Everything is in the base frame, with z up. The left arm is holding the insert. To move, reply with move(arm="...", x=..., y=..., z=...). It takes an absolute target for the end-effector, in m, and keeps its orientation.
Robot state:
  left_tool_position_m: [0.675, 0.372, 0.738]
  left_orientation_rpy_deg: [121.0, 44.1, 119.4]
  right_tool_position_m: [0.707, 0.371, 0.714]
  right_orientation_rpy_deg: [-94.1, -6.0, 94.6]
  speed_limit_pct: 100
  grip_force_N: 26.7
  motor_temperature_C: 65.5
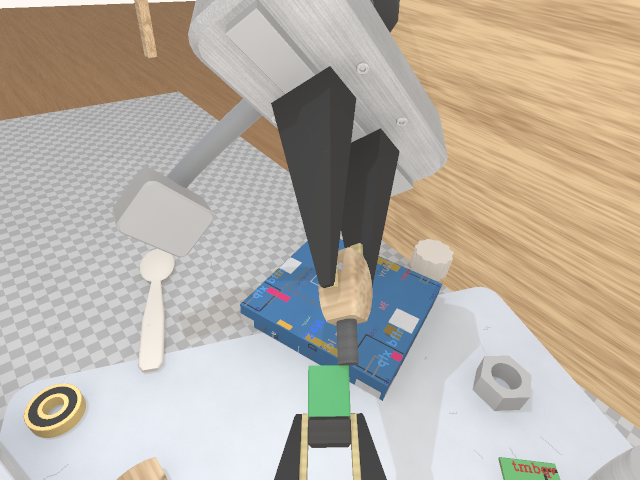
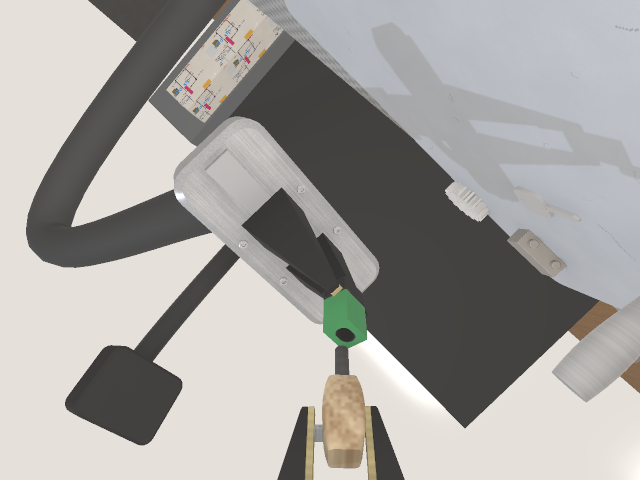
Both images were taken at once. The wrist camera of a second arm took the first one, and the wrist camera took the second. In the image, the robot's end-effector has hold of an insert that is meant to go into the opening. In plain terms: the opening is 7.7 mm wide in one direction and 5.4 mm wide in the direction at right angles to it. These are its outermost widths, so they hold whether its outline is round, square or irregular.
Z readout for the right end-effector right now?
0.714 m
